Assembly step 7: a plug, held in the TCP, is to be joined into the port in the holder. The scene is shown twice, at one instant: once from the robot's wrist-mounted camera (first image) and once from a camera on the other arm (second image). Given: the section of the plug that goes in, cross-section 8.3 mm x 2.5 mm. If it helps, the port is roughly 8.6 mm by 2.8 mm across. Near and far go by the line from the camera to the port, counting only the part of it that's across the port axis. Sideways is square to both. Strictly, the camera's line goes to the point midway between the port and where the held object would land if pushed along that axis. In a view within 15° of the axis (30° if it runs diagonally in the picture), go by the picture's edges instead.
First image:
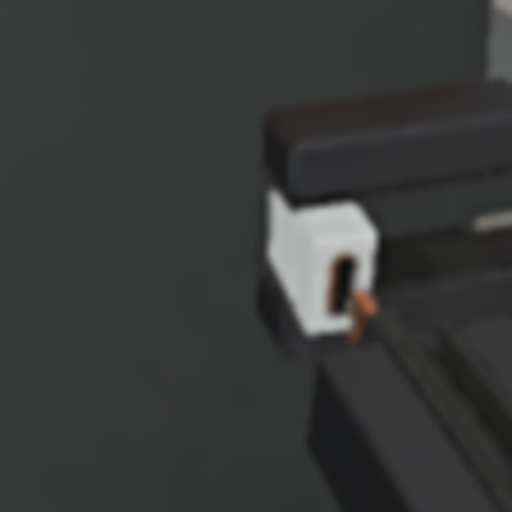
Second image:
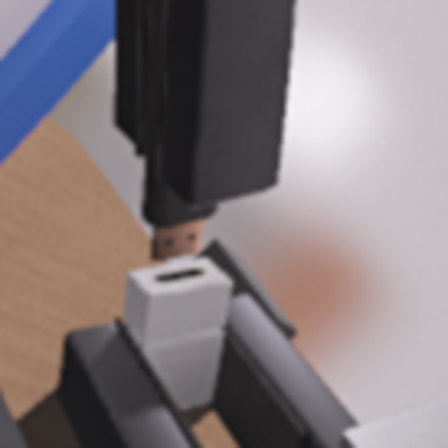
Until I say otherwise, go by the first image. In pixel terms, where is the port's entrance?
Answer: (342, 286)

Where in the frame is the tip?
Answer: (357, 314)

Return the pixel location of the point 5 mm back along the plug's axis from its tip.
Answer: (372, 336)

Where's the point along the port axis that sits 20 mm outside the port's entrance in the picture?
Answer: (387, 368)

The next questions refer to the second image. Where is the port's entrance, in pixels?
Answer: (179, 275)

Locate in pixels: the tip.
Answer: (175, 254)

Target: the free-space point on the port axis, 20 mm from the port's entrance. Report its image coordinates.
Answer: (192, 151)

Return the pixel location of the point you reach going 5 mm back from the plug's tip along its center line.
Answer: (178, 225)

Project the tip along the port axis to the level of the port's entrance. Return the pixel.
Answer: (171, 280)

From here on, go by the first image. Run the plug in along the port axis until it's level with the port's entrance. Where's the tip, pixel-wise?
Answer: (348, 297)

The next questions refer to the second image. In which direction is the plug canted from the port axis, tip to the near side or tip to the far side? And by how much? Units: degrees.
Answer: 7.4° to the far side

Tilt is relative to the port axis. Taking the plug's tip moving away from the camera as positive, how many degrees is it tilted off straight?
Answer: 7.4°

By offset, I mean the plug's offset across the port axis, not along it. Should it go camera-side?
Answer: No.

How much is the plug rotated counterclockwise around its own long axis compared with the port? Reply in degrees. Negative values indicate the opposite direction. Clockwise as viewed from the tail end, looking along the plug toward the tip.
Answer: 0.0

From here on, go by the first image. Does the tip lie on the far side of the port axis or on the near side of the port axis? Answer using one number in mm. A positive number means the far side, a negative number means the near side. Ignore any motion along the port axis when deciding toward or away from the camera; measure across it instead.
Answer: 2.1
